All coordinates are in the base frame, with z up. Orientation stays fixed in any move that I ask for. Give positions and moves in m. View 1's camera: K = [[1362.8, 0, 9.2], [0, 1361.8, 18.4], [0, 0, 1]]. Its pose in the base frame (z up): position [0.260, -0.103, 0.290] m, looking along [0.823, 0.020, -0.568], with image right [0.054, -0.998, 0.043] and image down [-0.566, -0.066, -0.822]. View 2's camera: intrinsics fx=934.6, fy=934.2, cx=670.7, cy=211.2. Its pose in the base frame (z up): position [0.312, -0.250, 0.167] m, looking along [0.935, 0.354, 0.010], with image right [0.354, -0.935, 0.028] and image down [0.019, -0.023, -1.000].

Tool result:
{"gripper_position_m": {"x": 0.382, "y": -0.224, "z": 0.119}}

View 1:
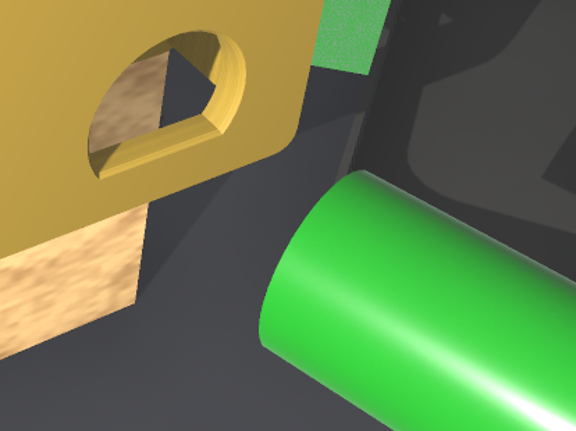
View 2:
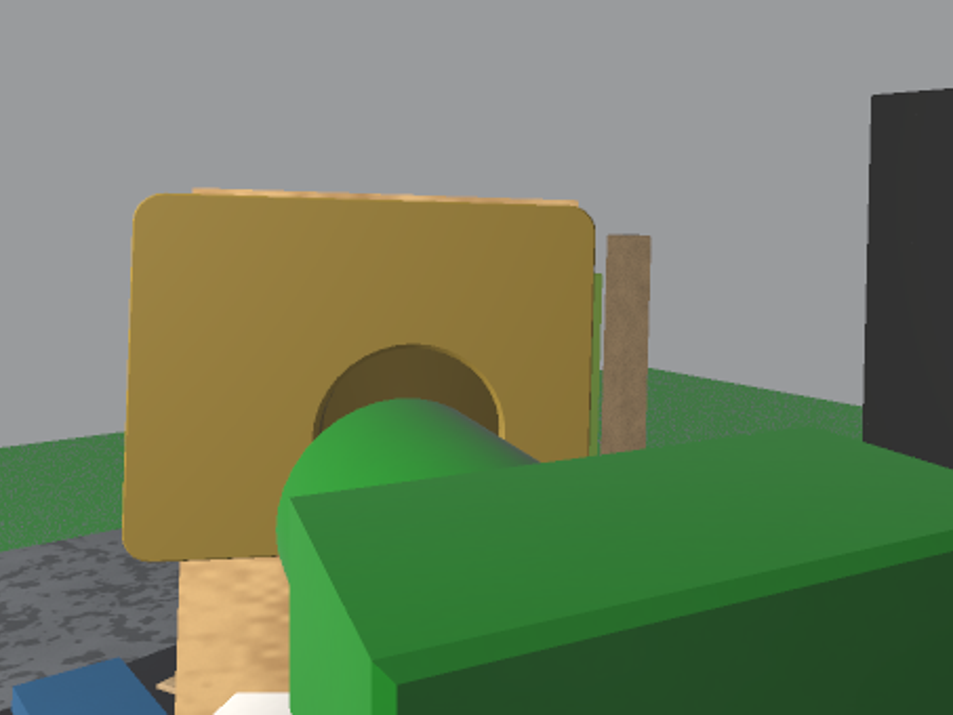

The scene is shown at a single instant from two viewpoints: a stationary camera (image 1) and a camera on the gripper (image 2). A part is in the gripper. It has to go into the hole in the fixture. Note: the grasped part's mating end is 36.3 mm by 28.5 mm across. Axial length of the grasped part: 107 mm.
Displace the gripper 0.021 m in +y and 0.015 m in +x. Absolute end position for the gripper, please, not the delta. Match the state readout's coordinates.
{"x": 0.397, "y": -0.203, "z": 0.119}

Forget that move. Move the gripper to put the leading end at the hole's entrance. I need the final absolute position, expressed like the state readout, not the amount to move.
{"x": 0.420, "y": -0.199, "z": 0.120}
